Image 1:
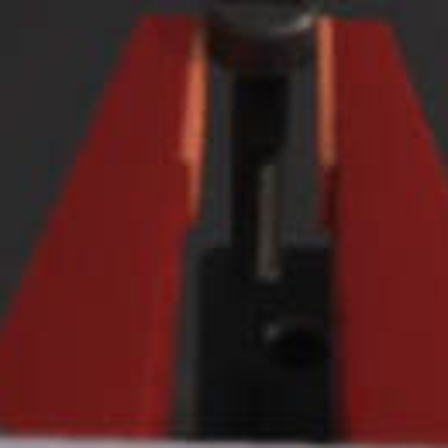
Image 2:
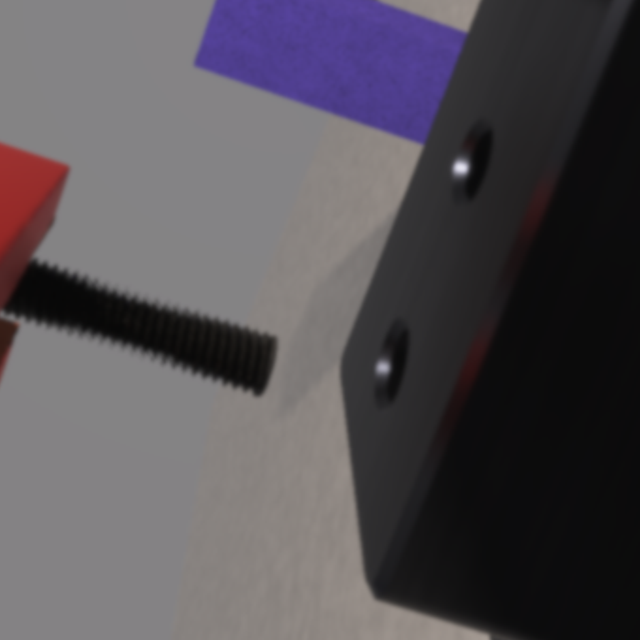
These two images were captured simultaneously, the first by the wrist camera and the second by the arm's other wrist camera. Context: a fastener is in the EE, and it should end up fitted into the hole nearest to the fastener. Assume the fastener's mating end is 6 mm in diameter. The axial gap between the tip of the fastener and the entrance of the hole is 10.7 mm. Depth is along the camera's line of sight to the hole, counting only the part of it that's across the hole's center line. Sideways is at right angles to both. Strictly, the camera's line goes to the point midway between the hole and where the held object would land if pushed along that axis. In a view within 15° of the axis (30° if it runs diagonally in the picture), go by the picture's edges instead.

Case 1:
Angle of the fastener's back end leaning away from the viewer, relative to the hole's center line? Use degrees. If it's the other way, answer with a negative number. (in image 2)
0

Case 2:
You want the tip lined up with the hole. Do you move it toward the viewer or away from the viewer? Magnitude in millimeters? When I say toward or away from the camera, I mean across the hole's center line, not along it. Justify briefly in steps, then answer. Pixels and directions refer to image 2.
Image 2: tip at (268, 366), hole at (391, 363)
Image 1: tip at (255, 267), hole at (299, 343)
Let g be the gap along the axis, d the offset away from image 2's camera, and s the offset downward in image 2
s ≈ 3.6 mm
In image 2 it looks 11.5 mm out along the axis: 0.95 g + 0.3 d - 0.01 s = 11.5
In image 1 it looks -5.5 mm across the axis (right is positive): -0.58 d - 0.81 s = -5.5
Solving: g = 10.7 mm, d = 4.5 mm
Answer: Toward, 4.5 mm

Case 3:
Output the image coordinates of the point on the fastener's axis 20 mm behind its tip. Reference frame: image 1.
(259, 131)

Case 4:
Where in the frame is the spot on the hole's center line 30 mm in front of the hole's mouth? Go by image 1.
(310, 148)

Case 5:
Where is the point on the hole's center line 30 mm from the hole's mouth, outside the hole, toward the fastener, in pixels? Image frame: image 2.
(94, 266)

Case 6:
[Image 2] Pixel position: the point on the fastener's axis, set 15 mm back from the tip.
(124, 319)

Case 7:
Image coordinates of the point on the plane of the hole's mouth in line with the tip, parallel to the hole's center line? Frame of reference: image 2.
(369, 399)

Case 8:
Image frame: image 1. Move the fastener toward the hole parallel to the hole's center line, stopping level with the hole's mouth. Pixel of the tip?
(253, 331)
